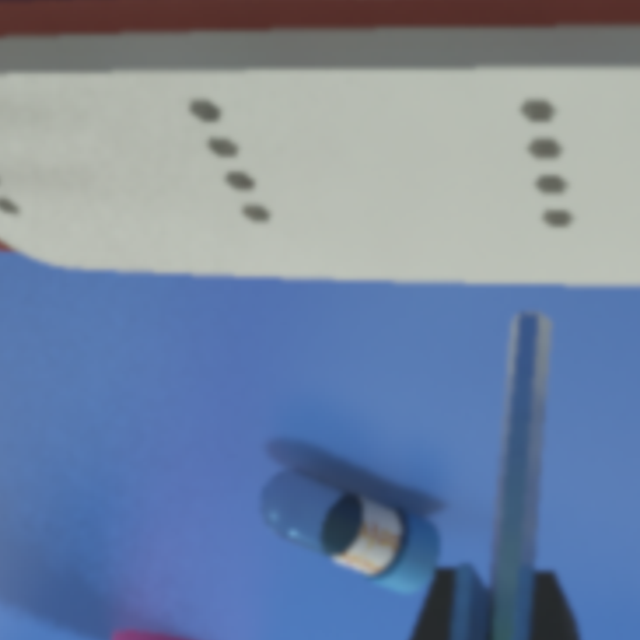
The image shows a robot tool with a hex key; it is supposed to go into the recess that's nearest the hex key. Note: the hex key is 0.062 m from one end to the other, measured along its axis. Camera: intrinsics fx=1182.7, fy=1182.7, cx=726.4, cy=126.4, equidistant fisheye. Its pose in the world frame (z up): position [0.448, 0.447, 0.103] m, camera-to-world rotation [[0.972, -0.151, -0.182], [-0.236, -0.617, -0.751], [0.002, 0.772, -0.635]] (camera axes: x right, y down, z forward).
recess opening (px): (545, 149)
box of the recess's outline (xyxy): [526, 138, 563, 159]
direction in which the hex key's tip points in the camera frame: [-0.01, -0.77, 0.64]
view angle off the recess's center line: 52°
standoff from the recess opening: 26 mm
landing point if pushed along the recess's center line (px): (551, 139)
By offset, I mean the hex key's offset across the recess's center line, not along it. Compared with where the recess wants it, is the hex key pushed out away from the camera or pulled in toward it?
Pulled in
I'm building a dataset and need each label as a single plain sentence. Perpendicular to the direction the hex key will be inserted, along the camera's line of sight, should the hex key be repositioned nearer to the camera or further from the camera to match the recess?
It should be repositioned further from the camera.
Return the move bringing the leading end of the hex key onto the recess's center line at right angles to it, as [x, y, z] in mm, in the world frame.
[-1.5, -1.7, 0.0]
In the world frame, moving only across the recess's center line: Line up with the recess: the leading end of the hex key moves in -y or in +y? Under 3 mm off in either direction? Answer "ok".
ok
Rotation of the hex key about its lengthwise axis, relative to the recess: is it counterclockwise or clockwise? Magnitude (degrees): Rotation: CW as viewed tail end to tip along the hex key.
Hard to tell from this view: somewhere between 14° clockwise and 22° counterclockwise. A closer look or another angle would help.
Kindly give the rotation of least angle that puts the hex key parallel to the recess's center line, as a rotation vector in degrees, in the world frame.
[0, -1, 0]
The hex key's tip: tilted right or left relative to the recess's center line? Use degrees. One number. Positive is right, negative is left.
-1
